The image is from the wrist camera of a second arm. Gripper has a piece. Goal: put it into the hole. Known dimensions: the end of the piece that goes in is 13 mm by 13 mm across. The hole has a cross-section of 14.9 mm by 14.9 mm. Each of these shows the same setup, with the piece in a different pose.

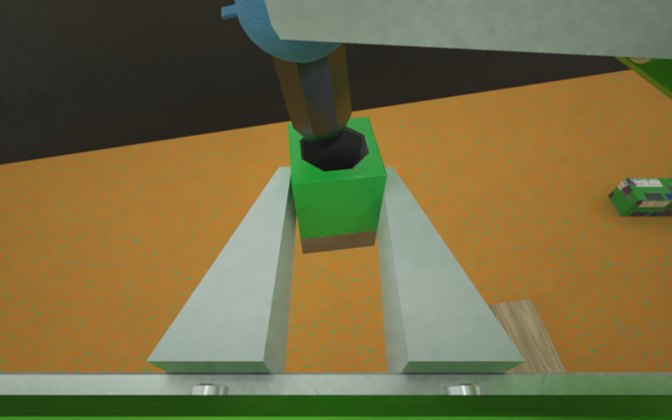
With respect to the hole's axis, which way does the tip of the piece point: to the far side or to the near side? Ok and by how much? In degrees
0 degrees
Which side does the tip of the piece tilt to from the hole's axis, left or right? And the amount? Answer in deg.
Right, 7 degrees
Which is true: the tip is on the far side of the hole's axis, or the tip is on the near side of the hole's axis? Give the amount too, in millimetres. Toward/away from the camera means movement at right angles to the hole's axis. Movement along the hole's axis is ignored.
Near side, 0.3 mm
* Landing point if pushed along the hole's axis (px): (325, 147)
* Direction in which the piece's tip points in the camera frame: [0.13, 0.60, 0.79]

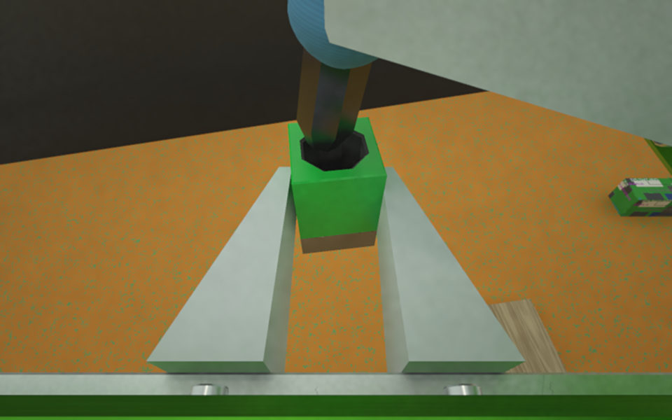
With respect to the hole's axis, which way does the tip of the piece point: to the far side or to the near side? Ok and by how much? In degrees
Near side, 3 degrees
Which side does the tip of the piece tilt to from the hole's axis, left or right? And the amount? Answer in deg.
Left, 10 degrees
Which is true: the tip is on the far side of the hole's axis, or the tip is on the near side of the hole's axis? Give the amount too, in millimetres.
Far side, 0.8 mm
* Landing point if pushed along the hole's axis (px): (322, 144)
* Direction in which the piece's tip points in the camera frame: [-0.17, 0.64, 0.75]

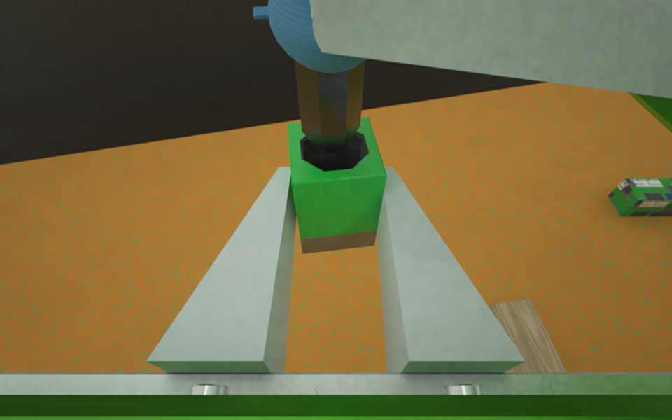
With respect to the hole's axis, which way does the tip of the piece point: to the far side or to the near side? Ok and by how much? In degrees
0 degrees
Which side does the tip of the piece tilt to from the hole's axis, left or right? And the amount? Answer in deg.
0 degrees
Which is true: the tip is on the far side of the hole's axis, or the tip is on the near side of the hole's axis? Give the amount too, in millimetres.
0.0 mm
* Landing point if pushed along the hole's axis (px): (330, 146)
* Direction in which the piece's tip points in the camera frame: [0.00, 0.61, 0.79]
